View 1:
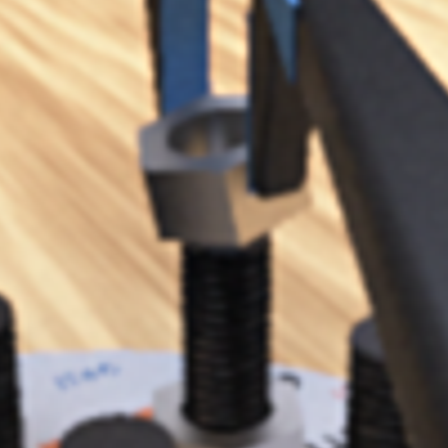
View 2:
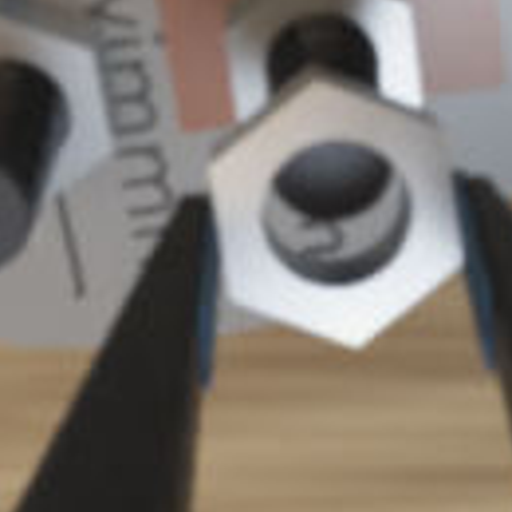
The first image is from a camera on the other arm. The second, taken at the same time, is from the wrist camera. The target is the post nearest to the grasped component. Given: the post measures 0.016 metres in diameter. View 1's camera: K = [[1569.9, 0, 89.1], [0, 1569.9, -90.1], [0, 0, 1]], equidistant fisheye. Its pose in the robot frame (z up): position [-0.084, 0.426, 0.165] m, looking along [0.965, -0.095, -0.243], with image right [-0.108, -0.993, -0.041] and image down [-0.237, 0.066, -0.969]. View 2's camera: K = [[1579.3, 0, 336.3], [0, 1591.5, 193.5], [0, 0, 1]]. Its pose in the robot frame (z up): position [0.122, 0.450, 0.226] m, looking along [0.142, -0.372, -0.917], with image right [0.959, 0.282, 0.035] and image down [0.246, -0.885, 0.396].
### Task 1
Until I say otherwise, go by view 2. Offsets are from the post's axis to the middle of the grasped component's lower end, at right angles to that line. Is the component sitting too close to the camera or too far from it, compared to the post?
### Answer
Too far

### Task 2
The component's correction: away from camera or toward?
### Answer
Toward the camera.

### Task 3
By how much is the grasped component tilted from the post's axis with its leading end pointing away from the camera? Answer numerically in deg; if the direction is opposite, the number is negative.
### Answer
+11.3

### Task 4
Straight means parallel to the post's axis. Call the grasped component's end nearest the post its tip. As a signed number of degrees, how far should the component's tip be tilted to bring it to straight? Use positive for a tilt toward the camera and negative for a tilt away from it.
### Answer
+11.3°

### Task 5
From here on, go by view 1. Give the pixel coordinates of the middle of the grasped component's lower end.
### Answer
[232, 203]

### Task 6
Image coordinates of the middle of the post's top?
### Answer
[225, 228]

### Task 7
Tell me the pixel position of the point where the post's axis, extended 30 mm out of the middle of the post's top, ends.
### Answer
[223, 58]

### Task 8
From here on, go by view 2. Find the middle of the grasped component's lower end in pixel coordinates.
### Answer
[330, 189]

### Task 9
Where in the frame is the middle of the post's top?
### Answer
[330, 165]

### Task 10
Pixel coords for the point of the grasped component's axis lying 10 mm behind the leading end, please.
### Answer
[335, 207]

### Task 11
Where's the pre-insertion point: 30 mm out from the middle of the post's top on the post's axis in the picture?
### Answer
[340, 278]

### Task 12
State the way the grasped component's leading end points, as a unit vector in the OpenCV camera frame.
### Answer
[-0.06, -0.21, 0.98]

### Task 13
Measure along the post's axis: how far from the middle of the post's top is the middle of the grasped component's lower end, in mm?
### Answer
5 mm

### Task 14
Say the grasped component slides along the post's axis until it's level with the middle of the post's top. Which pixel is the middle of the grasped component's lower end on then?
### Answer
[329, 174]

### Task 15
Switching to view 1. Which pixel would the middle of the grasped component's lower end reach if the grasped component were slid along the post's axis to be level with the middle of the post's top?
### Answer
[232, 228]

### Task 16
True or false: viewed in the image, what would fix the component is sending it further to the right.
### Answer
False

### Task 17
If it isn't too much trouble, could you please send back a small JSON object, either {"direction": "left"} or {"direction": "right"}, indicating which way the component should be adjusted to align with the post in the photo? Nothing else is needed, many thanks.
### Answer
{"direction": "left"}
